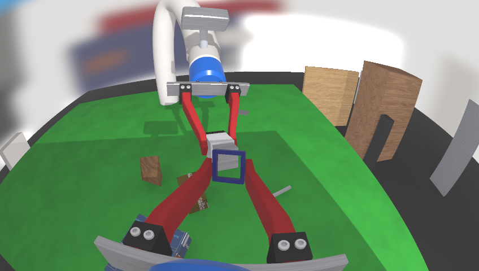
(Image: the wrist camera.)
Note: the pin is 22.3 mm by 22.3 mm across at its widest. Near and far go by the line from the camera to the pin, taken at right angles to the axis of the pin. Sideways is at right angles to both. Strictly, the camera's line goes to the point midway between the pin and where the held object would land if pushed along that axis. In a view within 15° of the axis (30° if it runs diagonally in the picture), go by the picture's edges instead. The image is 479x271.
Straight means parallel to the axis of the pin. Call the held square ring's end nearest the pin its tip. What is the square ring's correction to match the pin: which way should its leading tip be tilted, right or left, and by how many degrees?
Left, 20 degrees
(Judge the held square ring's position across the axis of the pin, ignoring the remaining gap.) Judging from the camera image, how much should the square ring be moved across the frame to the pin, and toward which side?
2 mm toward the right
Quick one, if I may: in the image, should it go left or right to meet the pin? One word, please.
right
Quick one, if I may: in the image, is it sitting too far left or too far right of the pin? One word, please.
left
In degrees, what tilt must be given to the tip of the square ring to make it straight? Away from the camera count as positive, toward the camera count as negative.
-31°
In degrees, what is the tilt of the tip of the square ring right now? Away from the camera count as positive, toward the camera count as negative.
+31°
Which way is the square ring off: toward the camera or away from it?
Toward the camera, 3 mm.
